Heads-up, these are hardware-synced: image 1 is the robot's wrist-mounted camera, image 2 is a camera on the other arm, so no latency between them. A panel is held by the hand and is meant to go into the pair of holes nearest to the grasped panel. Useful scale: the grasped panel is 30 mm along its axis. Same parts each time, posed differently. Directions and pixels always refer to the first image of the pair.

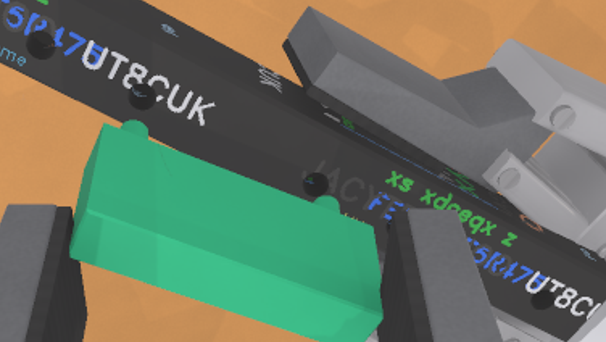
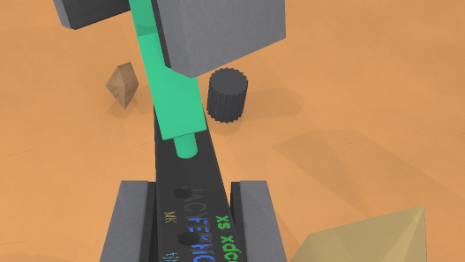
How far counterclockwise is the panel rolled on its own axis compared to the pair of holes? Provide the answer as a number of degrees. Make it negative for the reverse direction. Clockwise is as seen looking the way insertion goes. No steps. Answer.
+4
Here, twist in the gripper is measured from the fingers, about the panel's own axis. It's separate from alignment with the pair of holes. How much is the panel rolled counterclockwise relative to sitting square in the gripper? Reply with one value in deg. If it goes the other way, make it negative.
-25
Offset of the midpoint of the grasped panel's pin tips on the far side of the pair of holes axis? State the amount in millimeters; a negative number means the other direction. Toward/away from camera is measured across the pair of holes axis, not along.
0.0

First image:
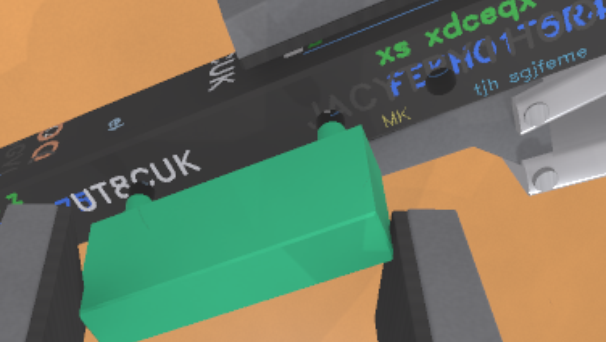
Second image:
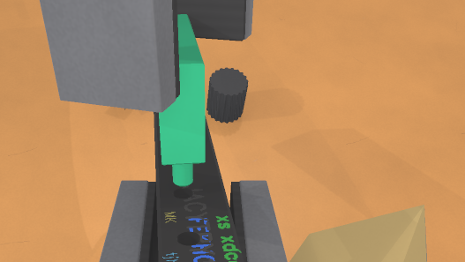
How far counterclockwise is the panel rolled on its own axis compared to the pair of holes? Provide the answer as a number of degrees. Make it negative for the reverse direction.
0
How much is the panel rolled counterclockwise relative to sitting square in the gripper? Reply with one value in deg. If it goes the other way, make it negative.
+25
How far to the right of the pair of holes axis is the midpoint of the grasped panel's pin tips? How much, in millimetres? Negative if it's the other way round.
0.0
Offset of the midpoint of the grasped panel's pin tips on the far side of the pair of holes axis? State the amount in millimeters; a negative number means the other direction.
-0.1
